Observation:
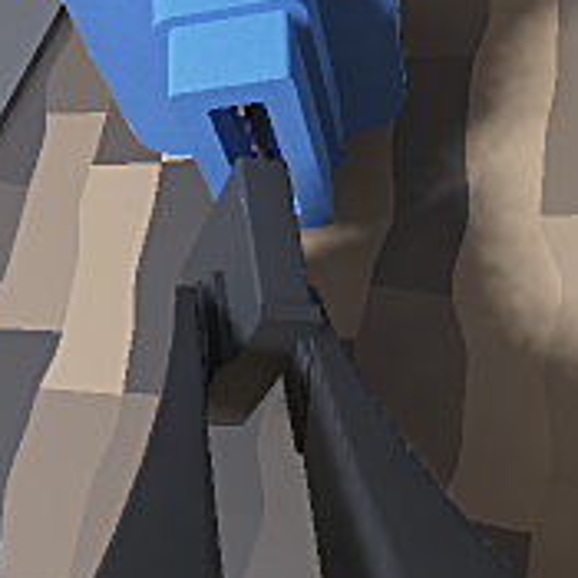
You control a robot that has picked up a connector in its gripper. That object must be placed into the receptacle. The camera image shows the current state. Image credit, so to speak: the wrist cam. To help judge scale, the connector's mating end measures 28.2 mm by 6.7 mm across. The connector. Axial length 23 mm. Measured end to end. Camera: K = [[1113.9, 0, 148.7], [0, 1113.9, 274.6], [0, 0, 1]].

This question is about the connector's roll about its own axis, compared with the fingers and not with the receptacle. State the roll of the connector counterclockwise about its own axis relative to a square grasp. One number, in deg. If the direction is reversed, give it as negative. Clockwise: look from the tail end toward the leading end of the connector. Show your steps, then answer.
Across its leading end, its midline runs from (205, 218) to (253, 221)
Square in the fingers, that would run from (204, 221) to (254, 218)
So it's rolled about 13° clockwise
=> -13
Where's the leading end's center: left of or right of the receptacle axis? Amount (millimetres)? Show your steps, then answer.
Leading end at (229, 220), receptacle at (257, 166)
Gap along the axis ≈ 7.3 mm
Pushed straight in, it lands at (229, 173)
Its miss has a component of 28.7 px left
Scale that way ≈ 7.4 px/mm
Offset = 28.7 / 7.4 = 3.9 mm
=> 3.9 mm left
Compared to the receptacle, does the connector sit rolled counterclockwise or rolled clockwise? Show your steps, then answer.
Across its leading end, its midline runs from (205, 218) to (253, 221)
Matched to the receptacle, that would run from (205, 225) to (254, 214)
So it's rolled about 30° clockwise
=> clockwise
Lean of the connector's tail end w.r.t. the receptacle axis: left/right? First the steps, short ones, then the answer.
Leading end at (229, 220)
20 mm back along its center line: (248, 354)
If it were straight, that would be at (230, 358)
The difference has a component of 17.5 px right
At about 8.02 px/mm, that's 17.5 / 8.02 = 2.2 mm
Its tail end leans asin(2.2 / 20) = 6° that way, so its leading end points left
=> right
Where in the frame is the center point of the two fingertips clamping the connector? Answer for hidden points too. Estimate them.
(242, 326)
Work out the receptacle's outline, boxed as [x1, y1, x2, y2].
[206, 101, 301, 220]
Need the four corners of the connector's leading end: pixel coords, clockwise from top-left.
(237, 155), (288, 159), (223, 275), (178, 272)
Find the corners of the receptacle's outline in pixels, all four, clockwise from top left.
(206, 109), (264, 101), (301, 214), (252, 220)
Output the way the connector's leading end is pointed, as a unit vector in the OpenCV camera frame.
[-0.08, -0.86, 0.51]
